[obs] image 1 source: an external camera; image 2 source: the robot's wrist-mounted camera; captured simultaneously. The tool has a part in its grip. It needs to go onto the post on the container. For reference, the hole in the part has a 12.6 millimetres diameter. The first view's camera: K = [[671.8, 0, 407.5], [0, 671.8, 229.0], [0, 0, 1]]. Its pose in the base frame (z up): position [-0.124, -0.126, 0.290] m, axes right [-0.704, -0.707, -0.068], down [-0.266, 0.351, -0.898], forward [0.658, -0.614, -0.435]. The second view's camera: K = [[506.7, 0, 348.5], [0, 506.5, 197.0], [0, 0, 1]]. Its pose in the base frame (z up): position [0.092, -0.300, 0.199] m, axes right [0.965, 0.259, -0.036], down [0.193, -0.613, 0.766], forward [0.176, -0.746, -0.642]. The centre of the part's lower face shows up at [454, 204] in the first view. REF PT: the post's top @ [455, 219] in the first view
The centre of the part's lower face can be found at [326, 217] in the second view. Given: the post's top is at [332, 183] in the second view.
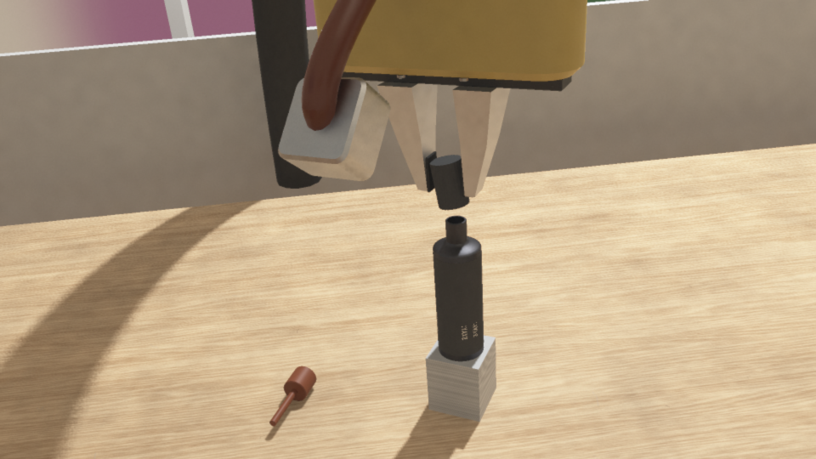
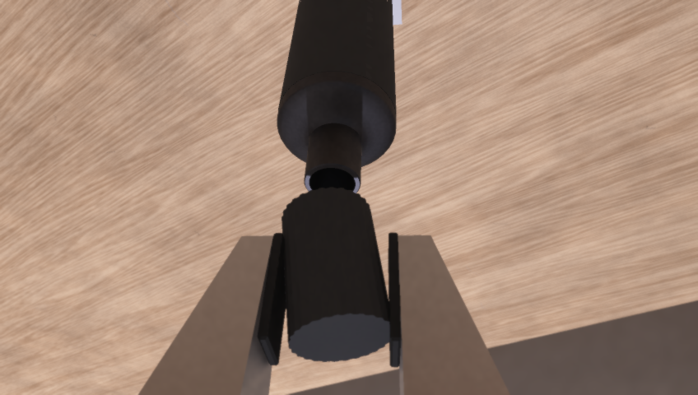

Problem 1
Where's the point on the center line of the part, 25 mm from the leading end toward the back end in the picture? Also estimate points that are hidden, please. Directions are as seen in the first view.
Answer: [445, 161]

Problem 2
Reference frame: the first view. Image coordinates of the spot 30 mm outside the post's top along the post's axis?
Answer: [453, 169]

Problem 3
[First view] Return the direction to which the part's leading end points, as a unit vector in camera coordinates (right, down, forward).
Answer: [0.21, 0.91, 0.36]

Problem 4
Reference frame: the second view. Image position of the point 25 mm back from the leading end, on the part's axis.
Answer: [341, 335]

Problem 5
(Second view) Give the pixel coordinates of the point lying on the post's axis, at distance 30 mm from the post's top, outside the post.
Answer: [322, 311]

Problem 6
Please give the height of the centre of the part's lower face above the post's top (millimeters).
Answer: 11 mm

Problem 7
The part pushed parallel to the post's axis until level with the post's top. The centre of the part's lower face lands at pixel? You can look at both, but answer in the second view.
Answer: [329, 177]

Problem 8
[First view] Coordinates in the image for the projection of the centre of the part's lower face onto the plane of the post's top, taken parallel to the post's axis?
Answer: [454, 221]

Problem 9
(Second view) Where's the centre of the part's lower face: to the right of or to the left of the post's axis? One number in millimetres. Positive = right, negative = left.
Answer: -1

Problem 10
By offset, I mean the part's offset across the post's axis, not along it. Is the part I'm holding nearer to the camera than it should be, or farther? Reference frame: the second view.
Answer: It's nearer than it should be.

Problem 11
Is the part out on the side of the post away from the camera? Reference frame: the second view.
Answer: No

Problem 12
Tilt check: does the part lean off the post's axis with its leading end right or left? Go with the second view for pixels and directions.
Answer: Left

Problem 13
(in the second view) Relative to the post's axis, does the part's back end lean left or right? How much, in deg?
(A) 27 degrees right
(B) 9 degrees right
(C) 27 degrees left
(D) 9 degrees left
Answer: B

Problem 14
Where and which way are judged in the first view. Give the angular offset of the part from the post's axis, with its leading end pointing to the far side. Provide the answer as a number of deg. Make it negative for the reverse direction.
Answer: -4

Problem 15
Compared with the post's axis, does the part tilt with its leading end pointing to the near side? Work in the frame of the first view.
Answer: Yes
